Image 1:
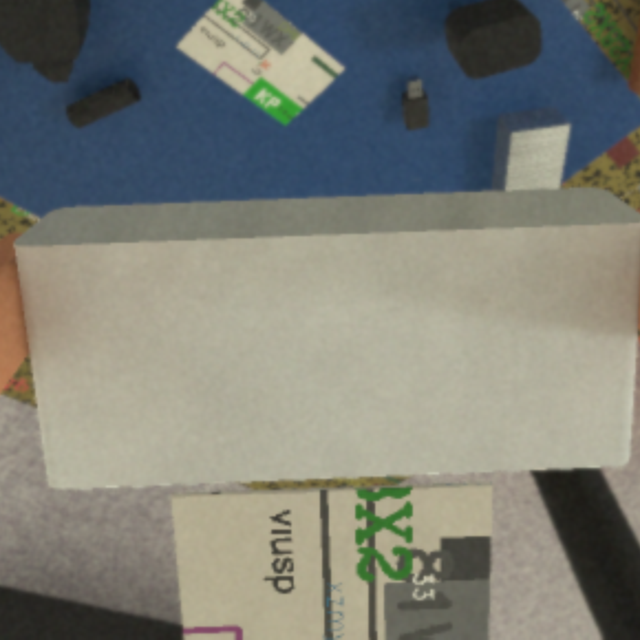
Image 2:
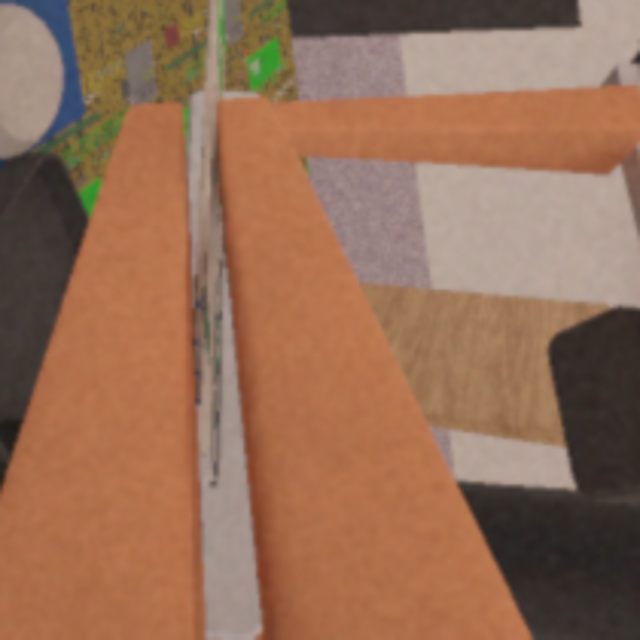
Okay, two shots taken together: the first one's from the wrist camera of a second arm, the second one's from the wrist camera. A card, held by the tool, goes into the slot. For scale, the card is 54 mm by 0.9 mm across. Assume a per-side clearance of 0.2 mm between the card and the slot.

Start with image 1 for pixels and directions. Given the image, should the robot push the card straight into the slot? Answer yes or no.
Yes. It's lined up and straight, so slide it straight in.
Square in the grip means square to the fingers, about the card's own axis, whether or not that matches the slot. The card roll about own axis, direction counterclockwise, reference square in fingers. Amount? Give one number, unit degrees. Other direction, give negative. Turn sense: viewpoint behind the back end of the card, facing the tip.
-6
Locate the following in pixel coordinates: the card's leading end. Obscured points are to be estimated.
[332, 488]
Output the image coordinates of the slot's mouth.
[329, 442]
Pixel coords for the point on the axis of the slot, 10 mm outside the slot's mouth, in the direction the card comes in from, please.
[332, 494]
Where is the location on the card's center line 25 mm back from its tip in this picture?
[336, 610]
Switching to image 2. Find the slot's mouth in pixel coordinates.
[218, 309]
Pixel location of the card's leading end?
[218, 298]
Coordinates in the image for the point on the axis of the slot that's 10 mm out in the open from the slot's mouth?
[218, 296]
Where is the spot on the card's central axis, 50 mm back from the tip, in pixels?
[214, 207]
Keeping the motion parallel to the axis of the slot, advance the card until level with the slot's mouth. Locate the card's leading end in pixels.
[218, 309]
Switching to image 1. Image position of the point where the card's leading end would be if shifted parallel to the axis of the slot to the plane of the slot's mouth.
[330, 442]
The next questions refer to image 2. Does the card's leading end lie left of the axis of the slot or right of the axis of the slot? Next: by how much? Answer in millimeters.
0.0 mm
